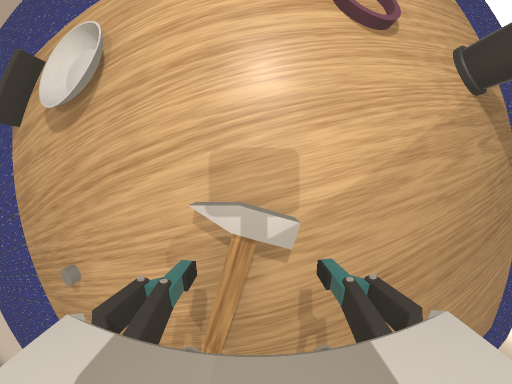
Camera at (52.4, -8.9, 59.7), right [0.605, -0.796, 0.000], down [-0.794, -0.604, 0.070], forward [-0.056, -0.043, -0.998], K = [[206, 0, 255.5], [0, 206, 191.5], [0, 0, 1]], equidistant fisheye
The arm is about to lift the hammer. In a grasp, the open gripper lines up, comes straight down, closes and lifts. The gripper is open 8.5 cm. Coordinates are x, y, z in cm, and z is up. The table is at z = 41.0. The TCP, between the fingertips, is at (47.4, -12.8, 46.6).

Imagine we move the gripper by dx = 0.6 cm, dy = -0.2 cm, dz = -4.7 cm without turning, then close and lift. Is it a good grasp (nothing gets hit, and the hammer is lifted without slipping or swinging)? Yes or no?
Yes

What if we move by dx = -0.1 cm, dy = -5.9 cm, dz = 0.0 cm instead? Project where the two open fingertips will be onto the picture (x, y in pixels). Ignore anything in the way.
(262, 311) and (364, 300)

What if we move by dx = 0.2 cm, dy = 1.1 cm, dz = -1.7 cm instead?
(192, 249) and (301, 249)

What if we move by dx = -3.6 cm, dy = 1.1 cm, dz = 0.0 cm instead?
(162, 289) and (272, 295)

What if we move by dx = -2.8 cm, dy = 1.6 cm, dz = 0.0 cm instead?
(161, 279) and (274, 285)

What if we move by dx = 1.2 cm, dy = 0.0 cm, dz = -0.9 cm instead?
(208, 251) and (323, 249)

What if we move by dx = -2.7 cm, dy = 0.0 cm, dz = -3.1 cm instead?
(190, 274) and (286, 275)
